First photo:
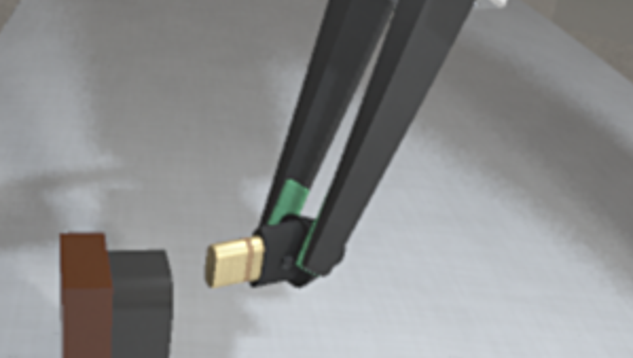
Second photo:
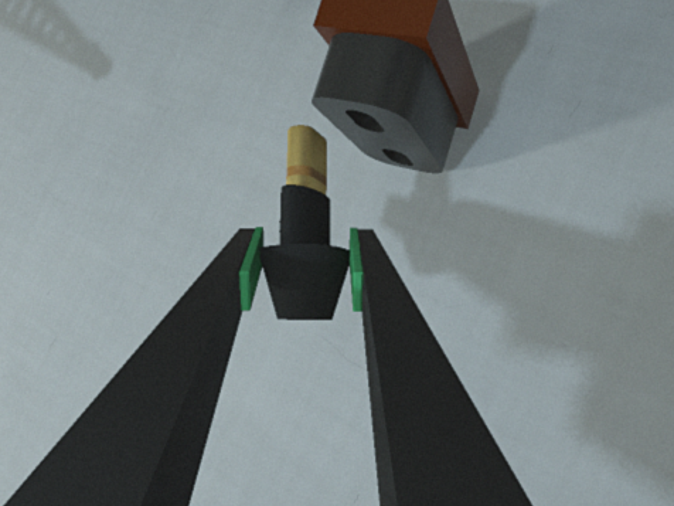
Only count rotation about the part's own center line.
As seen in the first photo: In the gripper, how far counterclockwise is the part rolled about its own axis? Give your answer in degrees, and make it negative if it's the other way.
-22
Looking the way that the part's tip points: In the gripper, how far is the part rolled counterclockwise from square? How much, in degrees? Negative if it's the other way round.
22
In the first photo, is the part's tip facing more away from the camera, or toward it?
Toward
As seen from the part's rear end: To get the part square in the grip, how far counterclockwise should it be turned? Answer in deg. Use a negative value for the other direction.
-22
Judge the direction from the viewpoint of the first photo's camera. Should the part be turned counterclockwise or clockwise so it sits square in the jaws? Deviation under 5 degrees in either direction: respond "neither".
Counterclockwise
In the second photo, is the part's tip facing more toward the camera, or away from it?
Away
